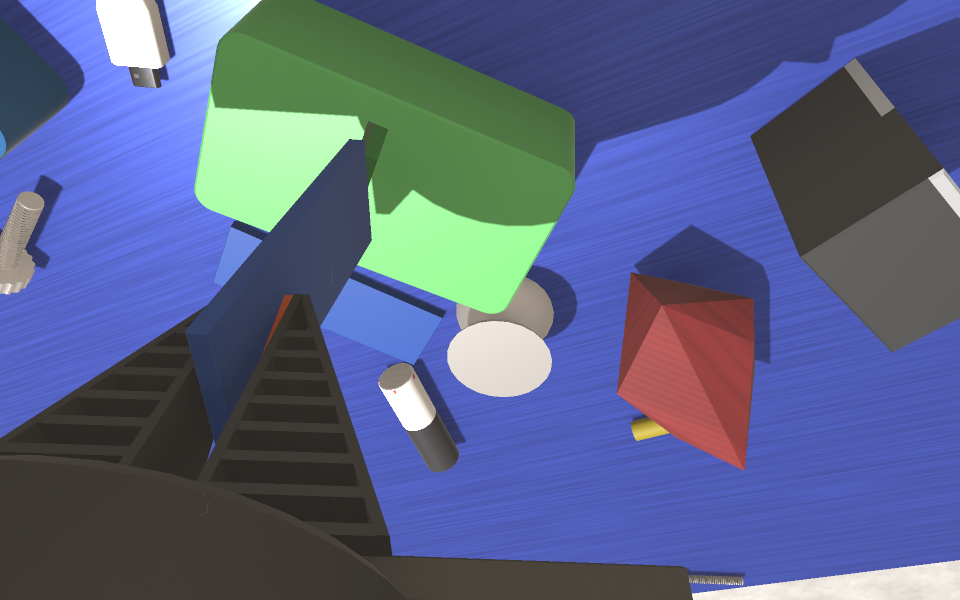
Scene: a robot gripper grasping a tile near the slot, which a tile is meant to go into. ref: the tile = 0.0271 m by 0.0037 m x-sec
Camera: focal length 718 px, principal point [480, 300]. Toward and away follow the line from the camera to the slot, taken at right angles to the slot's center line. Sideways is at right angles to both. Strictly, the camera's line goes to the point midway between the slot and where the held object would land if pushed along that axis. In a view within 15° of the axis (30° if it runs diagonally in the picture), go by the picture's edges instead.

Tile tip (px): [361, 191]
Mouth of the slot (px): [362, 172]
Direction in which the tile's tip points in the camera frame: [0.17, -0.55, 0.82]
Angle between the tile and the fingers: 9.7°
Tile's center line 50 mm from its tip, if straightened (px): [302, 324]
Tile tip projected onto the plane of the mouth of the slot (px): [368, 174]

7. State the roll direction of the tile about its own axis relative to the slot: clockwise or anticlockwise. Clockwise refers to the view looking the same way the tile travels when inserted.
Anticlockwise

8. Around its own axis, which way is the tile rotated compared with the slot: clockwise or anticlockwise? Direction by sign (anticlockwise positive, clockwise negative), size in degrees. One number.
+21.6

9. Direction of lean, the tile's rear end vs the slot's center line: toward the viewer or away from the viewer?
Toward

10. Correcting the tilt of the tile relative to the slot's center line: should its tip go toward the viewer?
Yes
